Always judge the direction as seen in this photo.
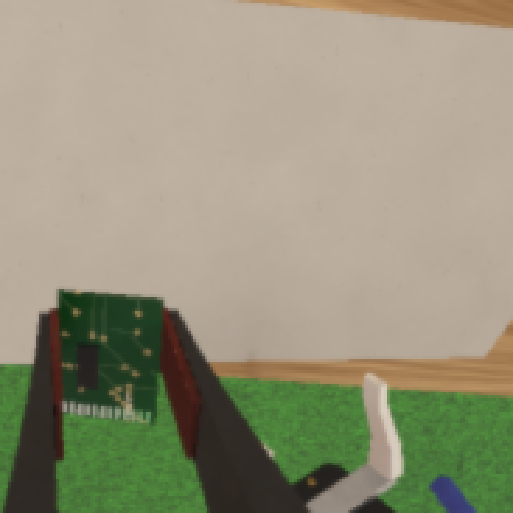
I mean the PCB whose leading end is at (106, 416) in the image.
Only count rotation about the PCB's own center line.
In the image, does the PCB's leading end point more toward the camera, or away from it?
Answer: Away
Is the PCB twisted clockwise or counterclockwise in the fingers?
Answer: Clockwise
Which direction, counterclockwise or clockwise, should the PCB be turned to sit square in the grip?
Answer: Counterclockwise
